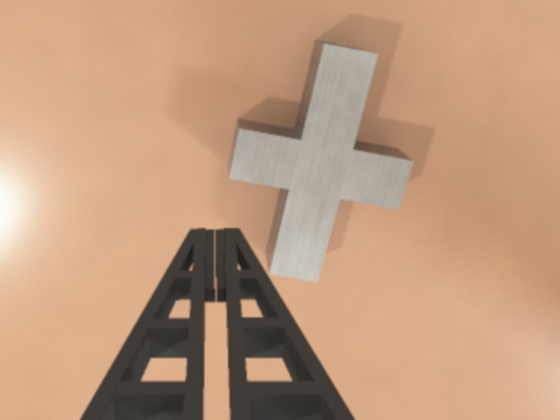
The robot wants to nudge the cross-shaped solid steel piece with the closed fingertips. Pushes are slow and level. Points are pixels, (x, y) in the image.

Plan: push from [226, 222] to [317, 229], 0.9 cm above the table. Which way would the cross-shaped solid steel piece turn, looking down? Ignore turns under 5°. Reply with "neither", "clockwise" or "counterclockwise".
counterclockwise
